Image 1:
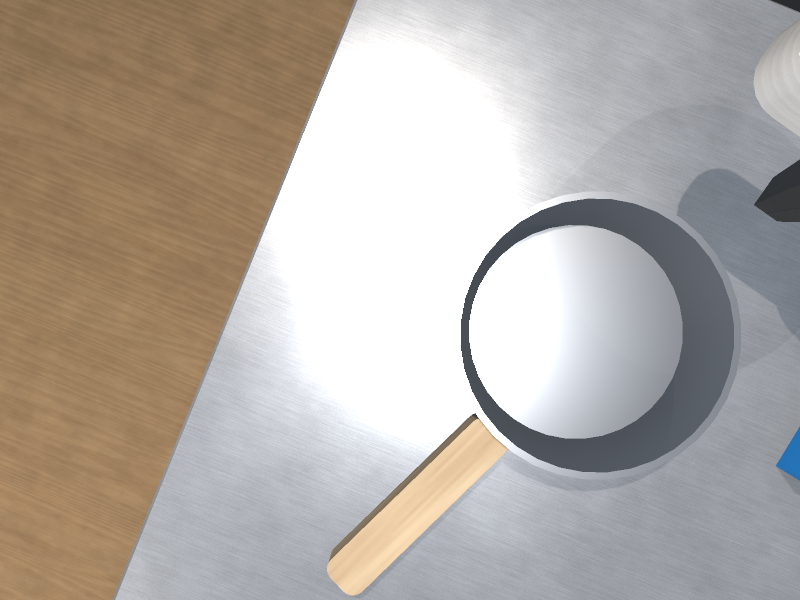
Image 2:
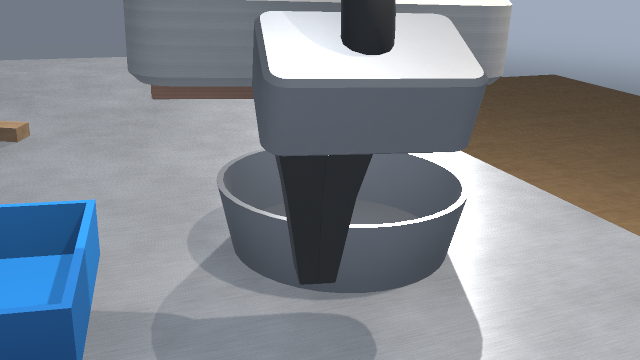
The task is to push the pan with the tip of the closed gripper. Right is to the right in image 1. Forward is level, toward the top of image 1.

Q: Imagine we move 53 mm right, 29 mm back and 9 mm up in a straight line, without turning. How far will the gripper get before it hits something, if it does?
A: All the way
